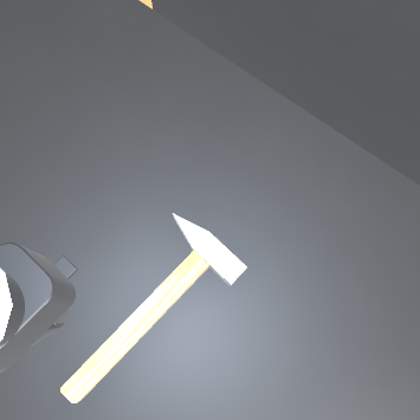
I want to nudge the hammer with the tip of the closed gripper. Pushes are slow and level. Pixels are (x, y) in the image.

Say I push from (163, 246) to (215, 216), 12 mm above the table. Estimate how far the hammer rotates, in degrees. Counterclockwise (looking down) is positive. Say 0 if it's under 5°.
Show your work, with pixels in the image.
In the image, it goes mostly right.
The center of mass is at (203, 260).
The push's line passes above the center of mass.
Pushing right, above the center of mass, turns it clockwise.
Answer: -48
